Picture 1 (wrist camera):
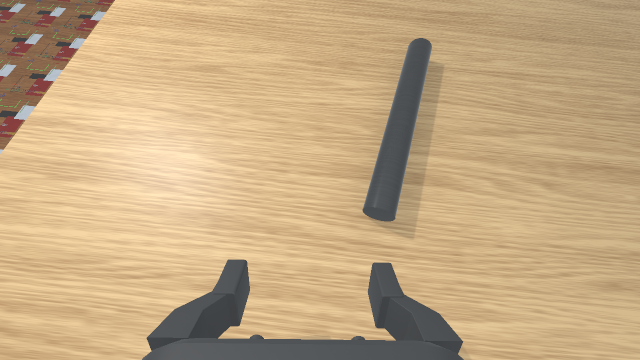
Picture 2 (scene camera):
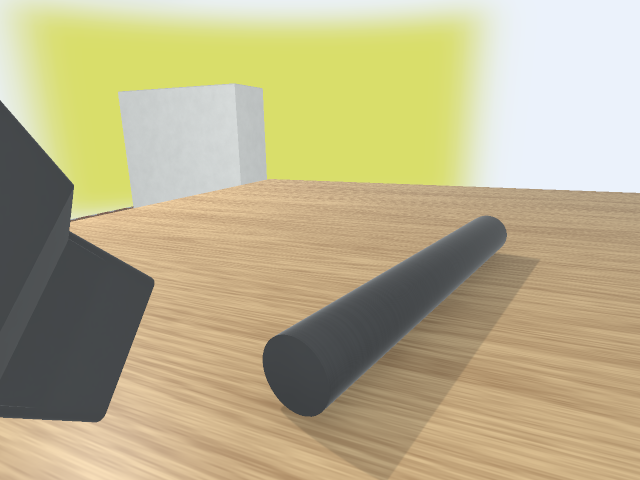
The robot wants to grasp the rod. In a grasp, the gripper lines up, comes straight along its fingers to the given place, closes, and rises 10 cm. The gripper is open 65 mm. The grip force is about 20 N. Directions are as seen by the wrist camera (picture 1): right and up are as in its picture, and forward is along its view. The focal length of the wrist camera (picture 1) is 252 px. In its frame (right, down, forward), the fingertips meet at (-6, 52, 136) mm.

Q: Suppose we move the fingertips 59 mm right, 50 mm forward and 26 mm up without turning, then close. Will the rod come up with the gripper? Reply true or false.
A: false

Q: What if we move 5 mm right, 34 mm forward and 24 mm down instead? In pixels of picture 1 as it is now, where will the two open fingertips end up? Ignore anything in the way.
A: (271, 292) and (367, 294)
